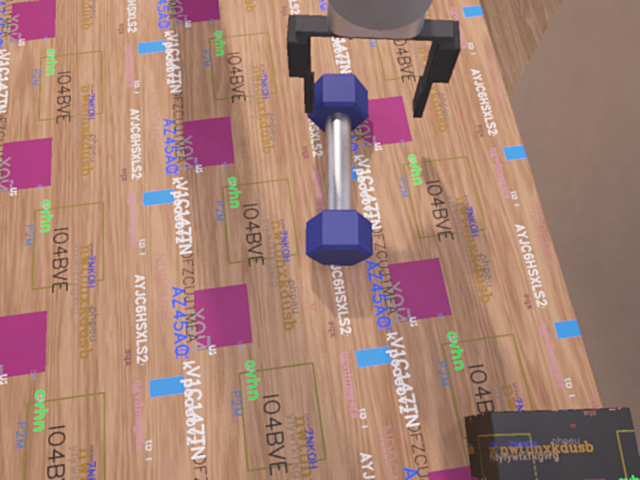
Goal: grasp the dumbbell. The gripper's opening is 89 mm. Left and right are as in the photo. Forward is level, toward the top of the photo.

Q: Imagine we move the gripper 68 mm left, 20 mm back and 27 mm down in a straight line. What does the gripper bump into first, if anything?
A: The dumbbell
